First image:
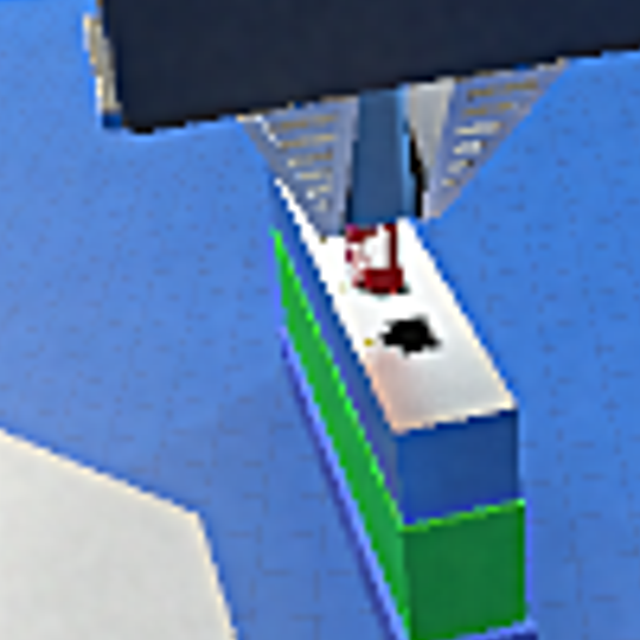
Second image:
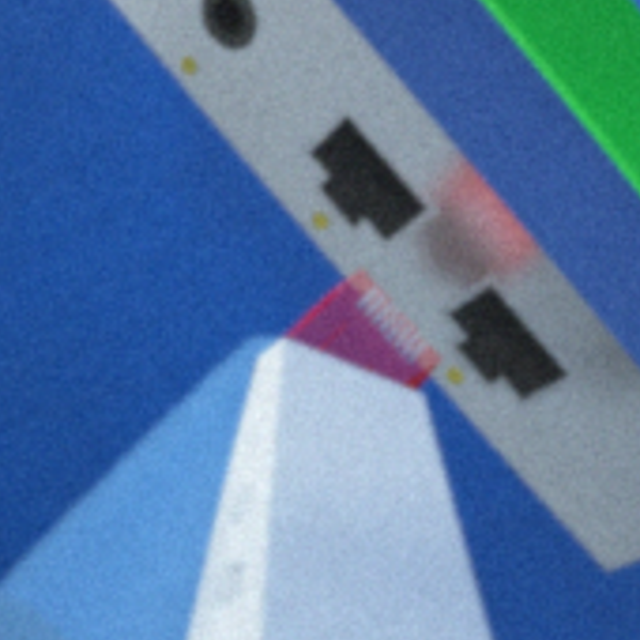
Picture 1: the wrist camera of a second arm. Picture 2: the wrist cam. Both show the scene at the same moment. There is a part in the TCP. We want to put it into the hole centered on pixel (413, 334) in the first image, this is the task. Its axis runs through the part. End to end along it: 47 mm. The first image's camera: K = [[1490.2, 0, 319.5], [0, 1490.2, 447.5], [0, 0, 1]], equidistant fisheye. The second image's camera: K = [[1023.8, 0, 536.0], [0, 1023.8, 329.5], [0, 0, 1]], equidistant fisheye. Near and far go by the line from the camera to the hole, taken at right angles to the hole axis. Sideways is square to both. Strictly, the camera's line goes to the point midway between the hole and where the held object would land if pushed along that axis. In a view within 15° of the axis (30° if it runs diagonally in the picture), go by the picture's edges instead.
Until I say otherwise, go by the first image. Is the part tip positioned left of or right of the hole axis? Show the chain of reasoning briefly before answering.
Leading end at (379, 277), hole at (413, 334)
Gap along the axis ≈ 8.1 mm
Pushed straight in, it lands at (382, 313)
Its miss has a component of 28.7 px left
Scale that way ≈ 5.17 px/mm
Offset = 28.7 / 5.17 = 5.6 mm
So: Left
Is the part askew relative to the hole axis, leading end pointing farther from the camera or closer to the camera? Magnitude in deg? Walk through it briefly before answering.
If it were straight, the part would be seen about 61° from end-on
It's seen about 61° from end-on
Its back end leans 61 - 61 = 0°
So: 0 degrees
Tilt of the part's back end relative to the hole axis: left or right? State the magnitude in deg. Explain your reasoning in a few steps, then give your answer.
Leading end at (379, 277)
30 mm back along its center line: (366, 135)
If it were straight, that would be at (365, 136)
The difference has a component of 1.5 px right
At about 5.46 px/mm, that's 1.5 / 5.46 = 0.3 mm
Its back end leans asin(0.3 / 30) = 1° that way, so its leading end points left
So: 1 degree right
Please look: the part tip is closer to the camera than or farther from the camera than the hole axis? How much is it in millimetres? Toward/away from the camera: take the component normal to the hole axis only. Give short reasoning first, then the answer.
The first image: leading end at (379, 277), hole at (413, 334)
The second image: leading end at (384, 326), hole at (507, 344)
Let g be the gap along the axis, d the offset away from the first image's camera, and s the offset to the right in the first image
s ≈ -5.5 mm
In the first image it looks 11.6 mm out along the axis: 0.85 g + 0.53 d + 0.01 s = 11.6
In the second image it looks -10.6 mm across the axis (right is positive): -0.88 d + 0.47 s = -10.6
Solving: g = 8.0 mm, d = 9.1 mm
So: 9.1 mm farther
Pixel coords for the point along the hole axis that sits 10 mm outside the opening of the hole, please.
(409, 289)
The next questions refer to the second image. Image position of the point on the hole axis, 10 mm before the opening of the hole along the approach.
(464, 400)
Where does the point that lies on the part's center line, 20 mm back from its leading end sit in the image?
(269, 451)
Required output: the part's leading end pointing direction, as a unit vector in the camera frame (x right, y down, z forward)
[0.38, -0.53, 0.76]
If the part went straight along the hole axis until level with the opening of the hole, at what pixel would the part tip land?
(423, 284)
